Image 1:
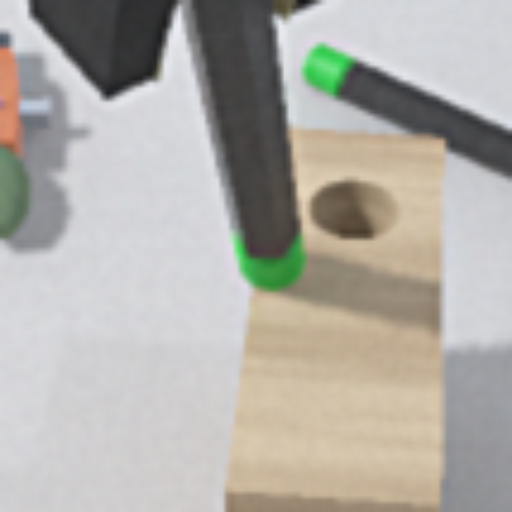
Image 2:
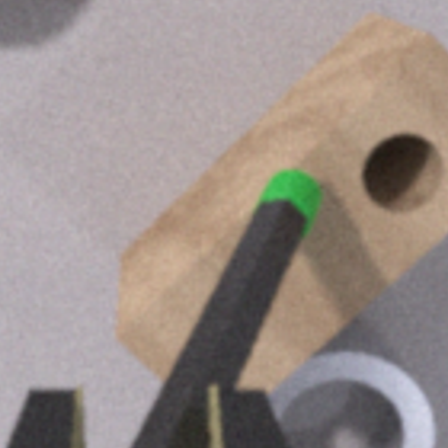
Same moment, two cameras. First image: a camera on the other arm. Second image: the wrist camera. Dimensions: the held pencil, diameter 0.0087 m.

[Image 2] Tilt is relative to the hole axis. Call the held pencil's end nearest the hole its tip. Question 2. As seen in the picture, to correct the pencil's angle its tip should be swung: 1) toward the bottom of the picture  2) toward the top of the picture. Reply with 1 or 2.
1
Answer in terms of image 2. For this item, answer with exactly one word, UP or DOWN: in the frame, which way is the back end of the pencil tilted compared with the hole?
DOWN
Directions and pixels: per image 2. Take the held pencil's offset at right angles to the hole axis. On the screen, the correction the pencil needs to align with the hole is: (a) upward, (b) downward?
(a) upward
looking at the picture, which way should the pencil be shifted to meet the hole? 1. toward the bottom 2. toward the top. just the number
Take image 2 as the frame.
2
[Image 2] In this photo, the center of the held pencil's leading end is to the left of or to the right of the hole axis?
Left
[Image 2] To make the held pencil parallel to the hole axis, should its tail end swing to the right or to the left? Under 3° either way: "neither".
Right
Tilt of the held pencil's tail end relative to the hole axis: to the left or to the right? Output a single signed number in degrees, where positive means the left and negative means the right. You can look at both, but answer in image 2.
19
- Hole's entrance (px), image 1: (354, 209)
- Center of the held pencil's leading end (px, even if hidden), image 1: (272, 262)
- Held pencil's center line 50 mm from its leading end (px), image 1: (234, 49)
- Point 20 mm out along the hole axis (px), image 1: (362, 85)
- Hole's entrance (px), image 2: (402, 173)
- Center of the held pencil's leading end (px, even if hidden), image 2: (294, 191)
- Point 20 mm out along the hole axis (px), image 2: (434, 203)
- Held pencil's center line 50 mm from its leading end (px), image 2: (202, 382)
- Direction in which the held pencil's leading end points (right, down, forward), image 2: [0.35, -0.51, 0.78]
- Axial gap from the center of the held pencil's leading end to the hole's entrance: 2 mm
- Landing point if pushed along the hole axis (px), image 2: (293, 189)
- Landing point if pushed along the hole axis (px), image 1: (272, 271)
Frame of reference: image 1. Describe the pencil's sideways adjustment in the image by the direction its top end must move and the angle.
Right, 4°
